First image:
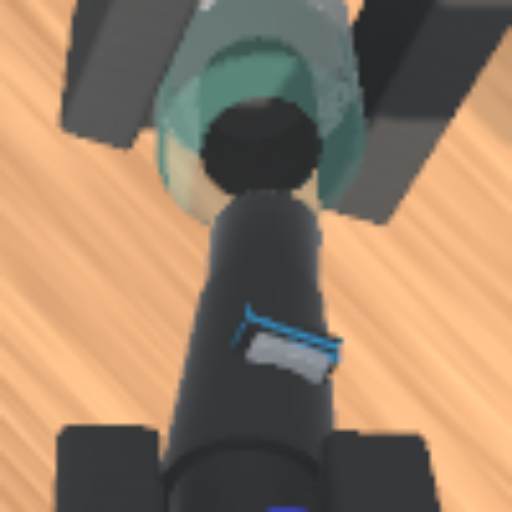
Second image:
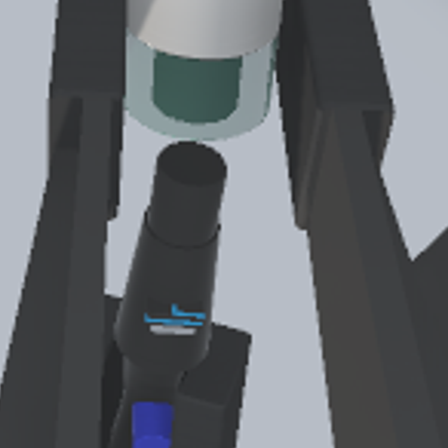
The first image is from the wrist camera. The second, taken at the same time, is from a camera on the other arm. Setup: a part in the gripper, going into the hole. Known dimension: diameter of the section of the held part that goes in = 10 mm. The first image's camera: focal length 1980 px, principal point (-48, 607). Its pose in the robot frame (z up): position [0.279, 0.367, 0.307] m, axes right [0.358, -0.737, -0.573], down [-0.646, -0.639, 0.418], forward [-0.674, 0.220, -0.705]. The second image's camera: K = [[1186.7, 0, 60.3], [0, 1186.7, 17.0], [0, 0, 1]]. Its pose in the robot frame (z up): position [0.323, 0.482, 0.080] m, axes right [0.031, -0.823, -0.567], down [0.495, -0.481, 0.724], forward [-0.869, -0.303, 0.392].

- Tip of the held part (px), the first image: (266, 233)
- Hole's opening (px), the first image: (260, 150)
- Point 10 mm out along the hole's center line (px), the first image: (265, 209)
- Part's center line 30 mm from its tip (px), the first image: (250, 457)
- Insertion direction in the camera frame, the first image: [0.07, -0.70, 0.71]
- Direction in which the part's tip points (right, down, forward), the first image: [0.15, -0.73, 0.66]
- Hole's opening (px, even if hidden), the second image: (194, 99)
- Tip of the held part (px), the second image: (192, 163)
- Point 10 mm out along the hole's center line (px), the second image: (189, 160)
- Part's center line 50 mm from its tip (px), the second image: (151, 395)
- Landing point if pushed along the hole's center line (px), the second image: (198, 93)
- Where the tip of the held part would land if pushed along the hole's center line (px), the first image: (260, 164)

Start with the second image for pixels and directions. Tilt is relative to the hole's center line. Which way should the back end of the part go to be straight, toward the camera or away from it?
Toward the camera, by 4°.

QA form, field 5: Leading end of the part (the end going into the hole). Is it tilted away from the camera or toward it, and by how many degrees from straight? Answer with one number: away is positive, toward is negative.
-4°

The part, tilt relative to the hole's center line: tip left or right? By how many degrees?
Right, 4°

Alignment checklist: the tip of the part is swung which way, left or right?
right

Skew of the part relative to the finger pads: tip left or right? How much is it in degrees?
Right, 5°

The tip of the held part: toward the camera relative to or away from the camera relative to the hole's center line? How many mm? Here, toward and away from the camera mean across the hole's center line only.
Away, 1.5 mm

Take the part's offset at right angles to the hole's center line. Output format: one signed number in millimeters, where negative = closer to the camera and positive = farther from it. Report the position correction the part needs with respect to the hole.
-1.5

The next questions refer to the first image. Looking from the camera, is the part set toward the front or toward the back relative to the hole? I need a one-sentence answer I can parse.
It is set toward the back.

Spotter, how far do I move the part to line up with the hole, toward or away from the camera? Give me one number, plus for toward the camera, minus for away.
+1.5 mm
